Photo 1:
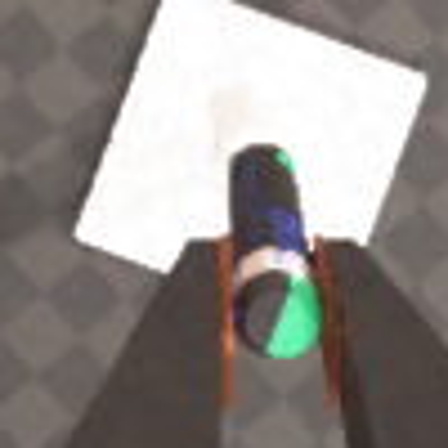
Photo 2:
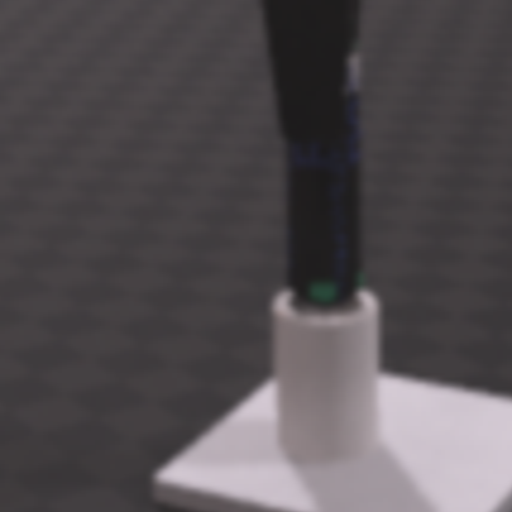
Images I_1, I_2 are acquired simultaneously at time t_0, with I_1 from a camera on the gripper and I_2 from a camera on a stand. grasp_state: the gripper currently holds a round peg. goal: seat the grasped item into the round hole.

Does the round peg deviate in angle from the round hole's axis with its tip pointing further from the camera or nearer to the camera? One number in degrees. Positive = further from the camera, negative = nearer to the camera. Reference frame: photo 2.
0
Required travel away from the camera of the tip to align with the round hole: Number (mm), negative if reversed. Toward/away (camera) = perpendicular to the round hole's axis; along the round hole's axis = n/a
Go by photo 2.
0.0
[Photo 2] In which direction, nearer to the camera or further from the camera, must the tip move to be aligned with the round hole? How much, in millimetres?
0.0 mm
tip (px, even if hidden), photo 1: (261, 179)
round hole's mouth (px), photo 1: (261, 177)
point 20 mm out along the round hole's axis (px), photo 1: (268, 240)
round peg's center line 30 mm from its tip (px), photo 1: (272, 281)
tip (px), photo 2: (325, 298)
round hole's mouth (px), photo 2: (325, 302)
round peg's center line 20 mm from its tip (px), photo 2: (322, 168)
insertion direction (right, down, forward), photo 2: [0.03, 0.99, 0.12]
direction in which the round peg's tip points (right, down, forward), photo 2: [0.03, 0.99, 0.12]
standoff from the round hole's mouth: 0.7 mm
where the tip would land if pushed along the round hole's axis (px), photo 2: (325, 302)
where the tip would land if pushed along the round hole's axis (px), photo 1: (261, 177)
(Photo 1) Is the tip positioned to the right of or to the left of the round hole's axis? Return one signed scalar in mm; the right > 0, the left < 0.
0.0
